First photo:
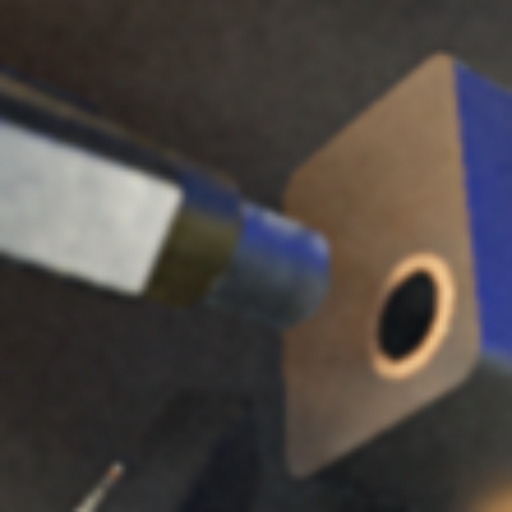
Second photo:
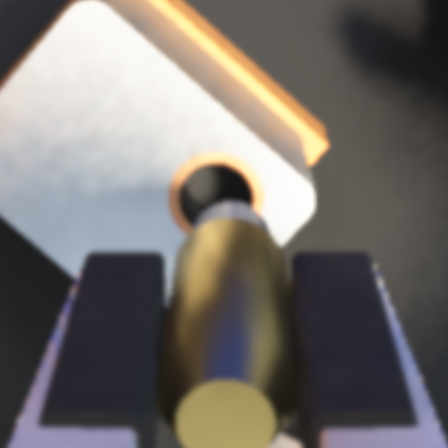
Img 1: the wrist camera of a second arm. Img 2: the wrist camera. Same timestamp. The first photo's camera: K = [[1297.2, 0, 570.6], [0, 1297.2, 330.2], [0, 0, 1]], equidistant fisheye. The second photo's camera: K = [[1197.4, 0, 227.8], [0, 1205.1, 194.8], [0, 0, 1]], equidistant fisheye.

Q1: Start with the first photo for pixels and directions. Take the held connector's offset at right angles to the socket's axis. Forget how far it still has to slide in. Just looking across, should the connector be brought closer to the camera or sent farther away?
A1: farther away
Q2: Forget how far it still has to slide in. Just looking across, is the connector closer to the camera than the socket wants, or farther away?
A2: closer
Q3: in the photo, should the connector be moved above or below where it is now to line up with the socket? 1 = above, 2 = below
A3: 1
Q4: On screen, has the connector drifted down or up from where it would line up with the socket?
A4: Down
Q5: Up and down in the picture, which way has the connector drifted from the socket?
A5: Down
